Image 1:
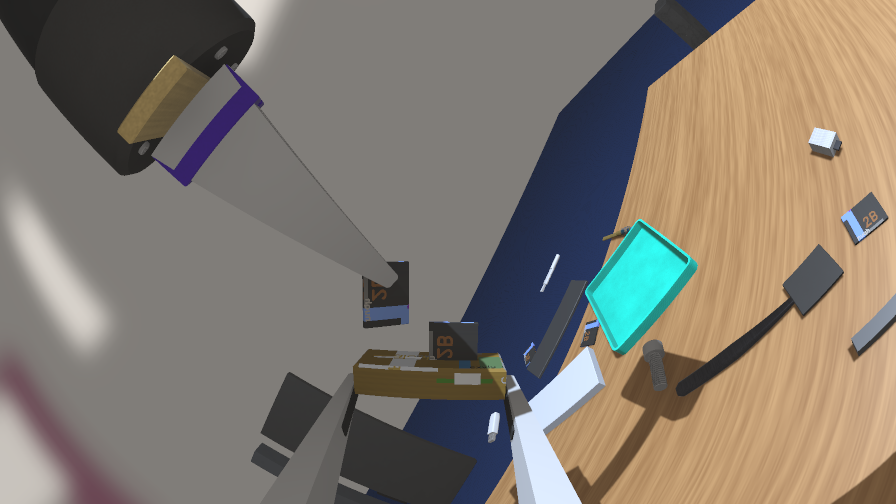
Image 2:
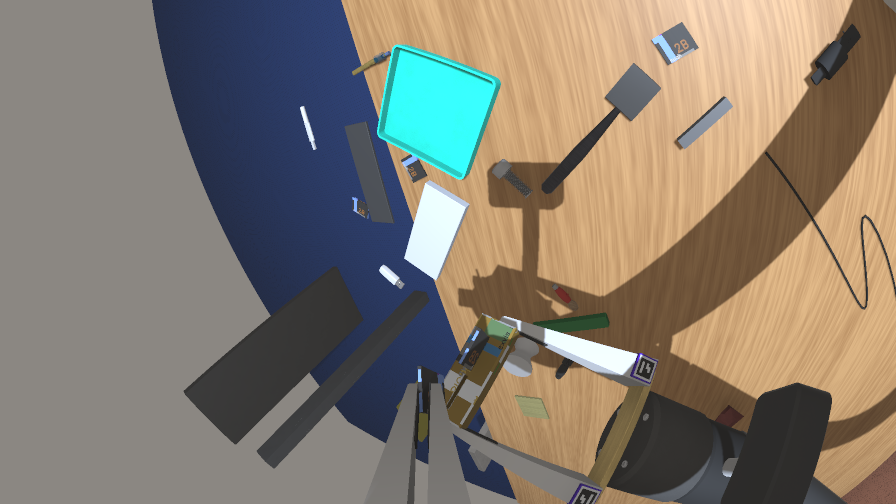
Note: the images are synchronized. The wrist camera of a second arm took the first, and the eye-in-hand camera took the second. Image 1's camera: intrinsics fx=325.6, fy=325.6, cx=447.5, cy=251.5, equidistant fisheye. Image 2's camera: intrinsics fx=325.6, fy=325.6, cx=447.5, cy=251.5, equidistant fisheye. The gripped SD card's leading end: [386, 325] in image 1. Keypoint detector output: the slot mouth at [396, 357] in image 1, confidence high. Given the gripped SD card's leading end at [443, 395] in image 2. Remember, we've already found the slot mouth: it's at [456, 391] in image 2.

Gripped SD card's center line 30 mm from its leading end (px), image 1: [386, 265]
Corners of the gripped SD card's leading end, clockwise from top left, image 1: [363, 327], [407, 322], [408, 323], [364, 328]
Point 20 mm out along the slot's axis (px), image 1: [395, 319]
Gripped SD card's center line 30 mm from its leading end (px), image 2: [421, 389]
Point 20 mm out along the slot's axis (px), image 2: [444, 387]
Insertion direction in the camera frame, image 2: [0.34, 0.49, 0.80]
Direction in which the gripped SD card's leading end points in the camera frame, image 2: [0.34, 0.49, 0.80]
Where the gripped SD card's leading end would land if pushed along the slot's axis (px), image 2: [452, 398]
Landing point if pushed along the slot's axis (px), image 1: [387, 356]
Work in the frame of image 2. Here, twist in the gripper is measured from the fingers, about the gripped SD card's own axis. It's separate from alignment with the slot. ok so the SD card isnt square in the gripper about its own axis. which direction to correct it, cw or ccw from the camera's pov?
cw
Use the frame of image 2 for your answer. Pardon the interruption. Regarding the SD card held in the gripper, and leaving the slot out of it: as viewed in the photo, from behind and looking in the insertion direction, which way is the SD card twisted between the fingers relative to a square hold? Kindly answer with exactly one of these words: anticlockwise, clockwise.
anticlockwise
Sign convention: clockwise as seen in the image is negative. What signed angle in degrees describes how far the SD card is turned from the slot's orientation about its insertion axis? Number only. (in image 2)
36
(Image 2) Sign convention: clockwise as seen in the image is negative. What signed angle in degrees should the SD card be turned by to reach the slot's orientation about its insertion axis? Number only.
-36
